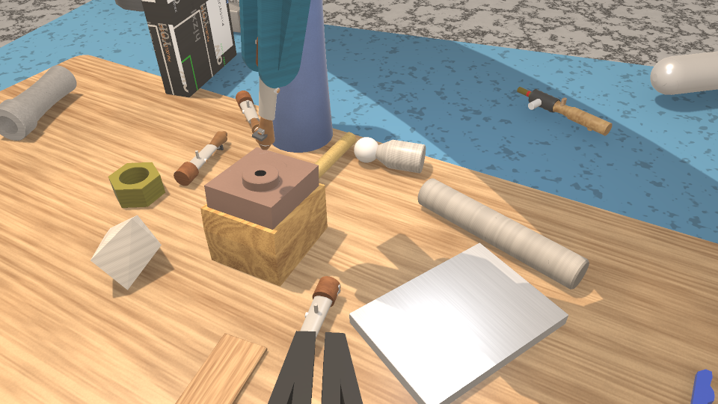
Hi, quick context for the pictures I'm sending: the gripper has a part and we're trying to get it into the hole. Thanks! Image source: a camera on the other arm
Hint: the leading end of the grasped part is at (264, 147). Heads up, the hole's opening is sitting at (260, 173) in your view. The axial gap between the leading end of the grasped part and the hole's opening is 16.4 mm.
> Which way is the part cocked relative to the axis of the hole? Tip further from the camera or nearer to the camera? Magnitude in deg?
10 degrees further
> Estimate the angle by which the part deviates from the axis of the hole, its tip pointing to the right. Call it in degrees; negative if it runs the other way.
-6
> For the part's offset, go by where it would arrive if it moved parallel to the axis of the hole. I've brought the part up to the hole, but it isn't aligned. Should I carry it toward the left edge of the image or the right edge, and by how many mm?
The left edge, 3 mm
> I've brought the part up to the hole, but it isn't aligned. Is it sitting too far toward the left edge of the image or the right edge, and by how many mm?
The right edge, 3 mm
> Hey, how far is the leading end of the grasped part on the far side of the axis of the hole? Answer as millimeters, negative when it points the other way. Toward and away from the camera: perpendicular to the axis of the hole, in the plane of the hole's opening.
-5
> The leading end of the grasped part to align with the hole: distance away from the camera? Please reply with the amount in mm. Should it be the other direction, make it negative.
5
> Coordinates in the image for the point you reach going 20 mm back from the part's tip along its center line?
(266, 110)
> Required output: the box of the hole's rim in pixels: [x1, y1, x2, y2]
[254, 170, 266, 176]
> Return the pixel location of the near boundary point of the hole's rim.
(260, 176)
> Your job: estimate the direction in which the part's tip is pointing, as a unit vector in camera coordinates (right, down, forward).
[-0.17, 0.71, 0.68]
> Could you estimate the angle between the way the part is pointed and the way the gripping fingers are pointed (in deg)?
0
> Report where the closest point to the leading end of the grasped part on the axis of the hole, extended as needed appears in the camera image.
(257, 142)
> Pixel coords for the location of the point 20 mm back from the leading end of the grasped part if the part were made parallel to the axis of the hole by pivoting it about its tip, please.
(261, 106)
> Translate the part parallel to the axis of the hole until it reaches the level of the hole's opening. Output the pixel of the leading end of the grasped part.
(266, 178)
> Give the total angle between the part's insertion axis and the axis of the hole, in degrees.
11
